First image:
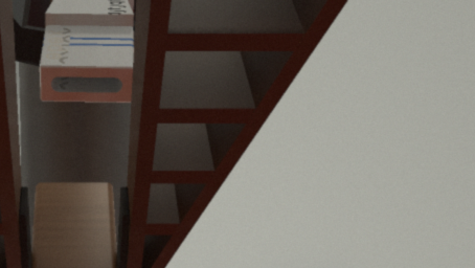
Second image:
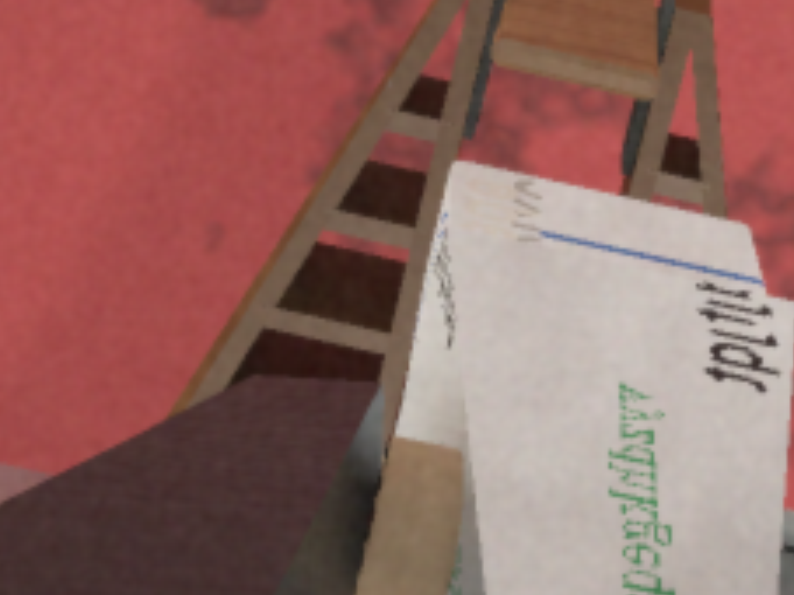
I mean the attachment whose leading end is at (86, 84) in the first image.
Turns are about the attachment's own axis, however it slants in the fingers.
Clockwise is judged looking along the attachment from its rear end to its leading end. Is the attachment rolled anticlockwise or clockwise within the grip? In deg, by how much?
clockwise, 11 degrees
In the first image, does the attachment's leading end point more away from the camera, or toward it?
toward
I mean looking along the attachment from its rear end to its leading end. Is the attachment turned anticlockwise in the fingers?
no
